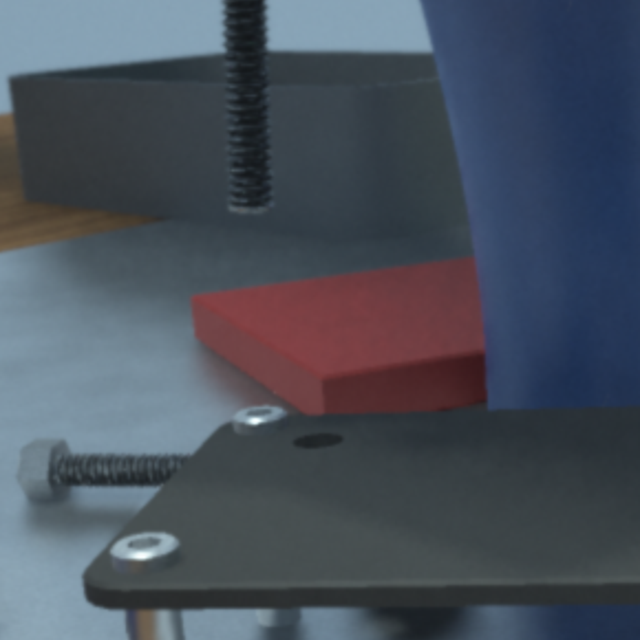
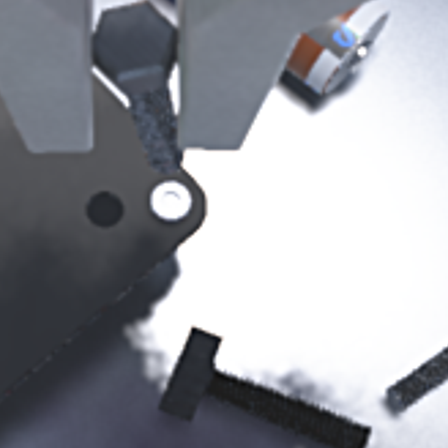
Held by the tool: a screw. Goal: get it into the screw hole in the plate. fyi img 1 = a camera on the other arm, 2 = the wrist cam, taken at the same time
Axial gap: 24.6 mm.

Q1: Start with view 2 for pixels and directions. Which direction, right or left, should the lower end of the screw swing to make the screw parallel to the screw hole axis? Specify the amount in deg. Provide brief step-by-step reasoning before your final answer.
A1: Lower end at (166, 156)
30 mm back along its center line: (140, 67)
If it were straight, that would be at (174, 65)
The difference has a component of 33.2 px left
At about 10.01 px/mm, that's 33.2 / 10.01 = 3.3 mm
Its top leans asin(3.3 / 30) = 6° that way, so its lower end points right
Answer: Left, 6°
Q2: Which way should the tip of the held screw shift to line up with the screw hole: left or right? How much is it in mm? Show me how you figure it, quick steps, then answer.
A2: Lower end at (166, 156), screw hole at (104, 209)
Gap along the axis ≈ 24.6 mm
Pushed straight in, it lands at (162, 209)
Its miss has a component of 57.5 px right
Scale that way ≈ 6.98 px/mm
Offset = 57.5 / 6.98 = 8.2 mm
Answer: Left, 8.2 mm
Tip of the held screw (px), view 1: (251, 207)
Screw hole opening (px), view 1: (318, 440)
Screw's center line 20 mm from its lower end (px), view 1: (245, 16)
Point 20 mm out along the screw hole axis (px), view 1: (301, 257)
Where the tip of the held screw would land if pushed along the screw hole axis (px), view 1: (272, 428)
